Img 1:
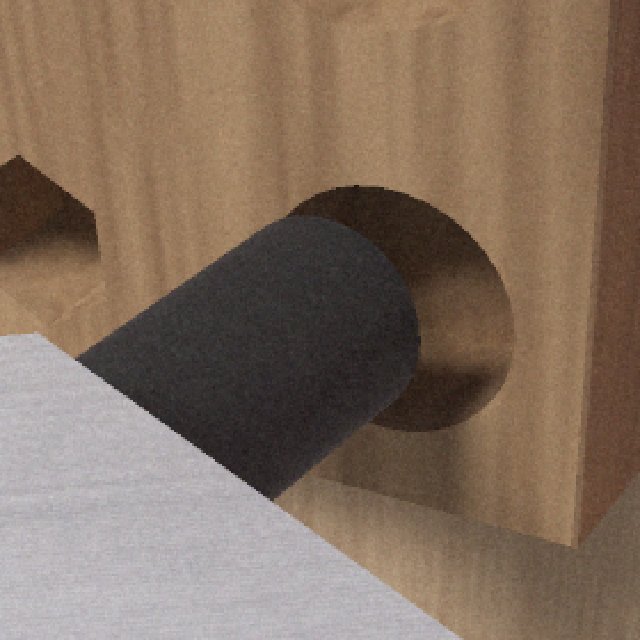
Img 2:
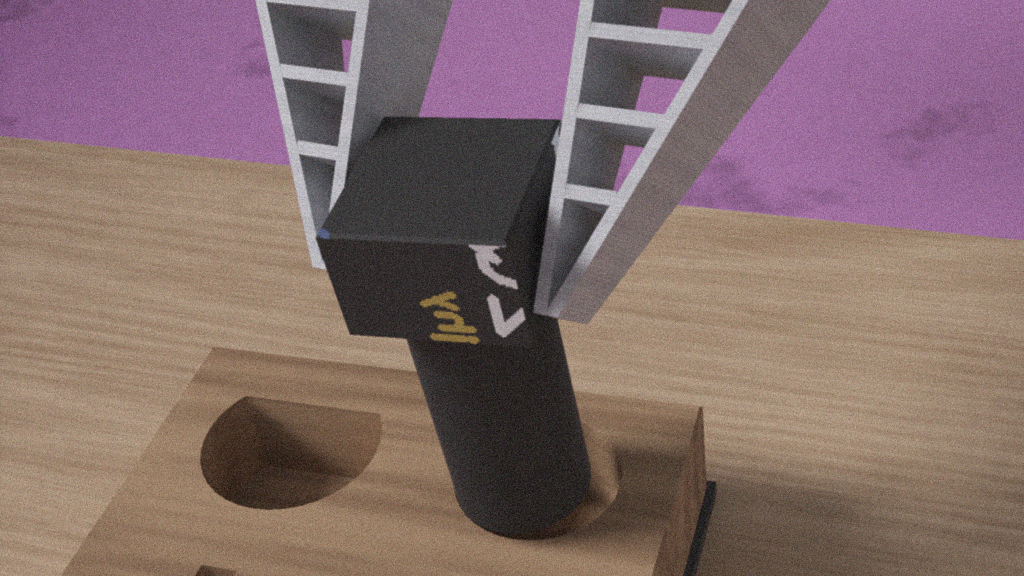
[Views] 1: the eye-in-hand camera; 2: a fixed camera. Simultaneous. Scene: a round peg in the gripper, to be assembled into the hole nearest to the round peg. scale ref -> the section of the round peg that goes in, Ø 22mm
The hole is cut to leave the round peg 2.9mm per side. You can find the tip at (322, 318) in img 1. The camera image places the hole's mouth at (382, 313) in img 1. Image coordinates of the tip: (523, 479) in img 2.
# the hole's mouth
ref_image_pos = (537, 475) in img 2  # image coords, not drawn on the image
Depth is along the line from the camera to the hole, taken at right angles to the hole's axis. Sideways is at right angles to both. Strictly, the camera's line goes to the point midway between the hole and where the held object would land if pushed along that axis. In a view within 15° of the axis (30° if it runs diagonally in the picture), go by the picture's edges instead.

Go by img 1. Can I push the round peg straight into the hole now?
No. Swing the round peg's back end 5 degrees toward the bottom of the picture, pivoting on its tip. Shift the round peg 4 mm toward the bottom of the picture and 2 mm to the near side. Then slide it straight in.

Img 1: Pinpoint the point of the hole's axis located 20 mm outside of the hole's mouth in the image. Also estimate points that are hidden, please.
(274, 418)

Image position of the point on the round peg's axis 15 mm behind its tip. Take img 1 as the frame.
(232, 386)

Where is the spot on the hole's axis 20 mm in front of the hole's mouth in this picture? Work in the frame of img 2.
(524, 386)

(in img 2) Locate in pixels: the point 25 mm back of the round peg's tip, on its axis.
(493, 370)

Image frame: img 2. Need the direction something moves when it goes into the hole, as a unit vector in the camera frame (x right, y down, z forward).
[0.12, 0.77, 0.62]

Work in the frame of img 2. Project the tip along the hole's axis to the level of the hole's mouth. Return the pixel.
(526, 495)

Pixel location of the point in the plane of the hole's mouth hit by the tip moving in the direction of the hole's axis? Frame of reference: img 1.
(341, 300)
